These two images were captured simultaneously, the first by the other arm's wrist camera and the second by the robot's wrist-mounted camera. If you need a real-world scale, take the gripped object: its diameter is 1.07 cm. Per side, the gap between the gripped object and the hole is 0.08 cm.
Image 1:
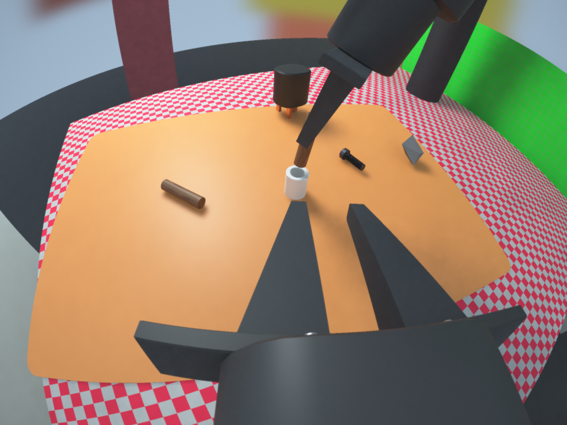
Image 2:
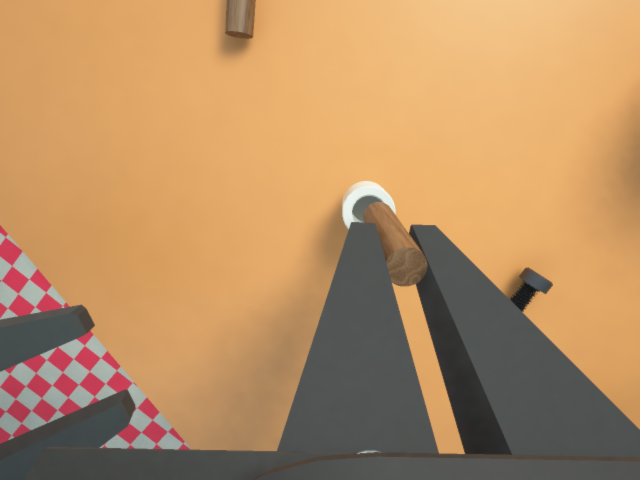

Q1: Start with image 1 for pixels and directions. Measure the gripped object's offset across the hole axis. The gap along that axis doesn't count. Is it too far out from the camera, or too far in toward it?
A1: Too far out from the camera, 2.7 mm.
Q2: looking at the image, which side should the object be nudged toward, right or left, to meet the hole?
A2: left
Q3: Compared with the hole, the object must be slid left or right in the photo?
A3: Left
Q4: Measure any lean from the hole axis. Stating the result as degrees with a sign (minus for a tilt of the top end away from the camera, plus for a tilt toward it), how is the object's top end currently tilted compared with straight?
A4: -3°
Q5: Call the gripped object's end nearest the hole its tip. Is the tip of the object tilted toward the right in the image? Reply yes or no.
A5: no
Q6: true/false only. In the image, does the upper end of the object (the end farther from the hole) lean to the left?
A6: false
